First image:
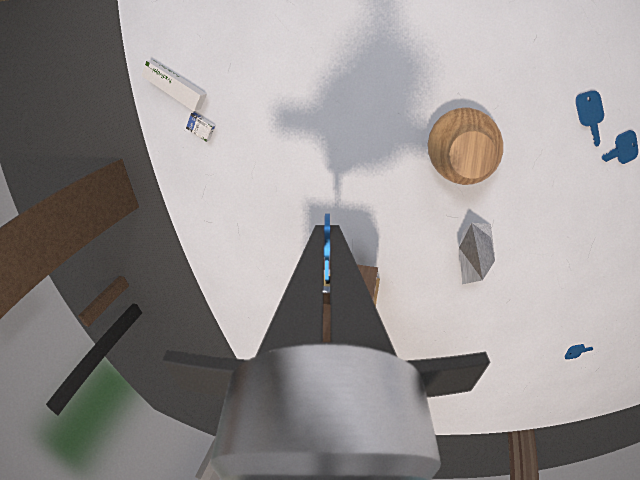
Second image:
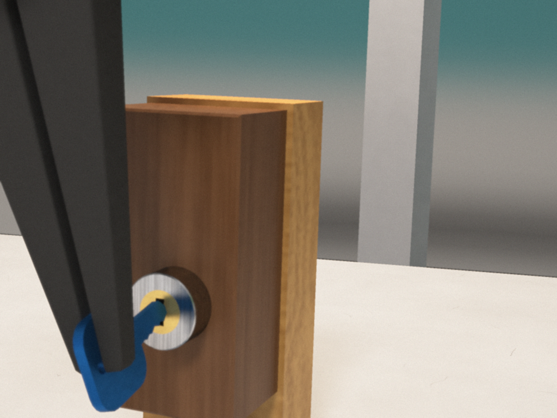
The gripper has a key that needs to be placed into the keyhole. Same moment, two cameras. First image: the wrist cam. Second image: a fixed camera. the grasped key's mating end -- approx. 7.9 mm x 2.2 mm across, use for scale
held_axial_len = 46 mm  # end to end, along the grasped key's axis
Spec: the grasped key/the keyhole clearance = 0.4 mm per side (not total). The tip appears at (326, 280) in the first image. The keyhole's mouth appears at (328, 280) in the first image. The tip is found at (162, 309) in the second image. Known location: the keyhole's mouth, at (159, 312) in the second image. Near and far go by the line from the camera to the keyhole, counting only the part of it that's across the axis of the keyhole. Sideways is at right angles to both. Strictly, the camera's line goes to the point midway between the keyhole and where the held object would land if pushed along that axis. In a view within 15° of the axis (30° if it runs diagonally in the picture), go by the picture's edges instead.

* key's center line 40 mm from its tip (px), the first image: (327, 225)
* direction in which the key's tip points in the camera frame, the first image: [0.00, 0.93, 0.36]
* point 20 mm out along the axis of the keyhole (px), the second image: (126, 327)
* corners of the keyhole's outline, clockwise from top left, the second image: (155, 297), (164, 299), (163, 326), (155, 325)
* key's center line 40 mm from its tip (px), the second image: (98, 366)
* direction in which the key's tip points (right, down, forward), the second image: [0.33, -0.30, 0.90]
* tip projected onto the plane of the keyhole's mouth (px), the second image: (163, 309)
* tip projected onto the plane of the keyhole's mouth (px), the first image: (326, 280)

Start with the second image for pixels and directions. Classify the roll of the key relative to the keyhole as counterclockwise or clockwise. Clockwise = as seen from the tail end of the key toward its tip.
counterclockwise

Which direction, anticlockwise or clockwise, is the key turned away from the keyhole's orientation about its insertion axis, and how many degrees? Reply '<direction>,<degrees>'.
anticlockwise,13.8

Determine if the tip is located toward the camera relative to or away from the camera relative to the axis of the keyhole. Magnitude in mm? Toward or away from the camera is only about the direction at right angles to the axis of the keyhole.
toward, 1.6 mm

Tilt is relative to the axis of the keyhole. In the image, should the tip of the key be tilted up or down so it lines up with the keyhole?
down

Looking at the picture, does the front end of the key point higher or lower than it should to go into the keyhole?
higher
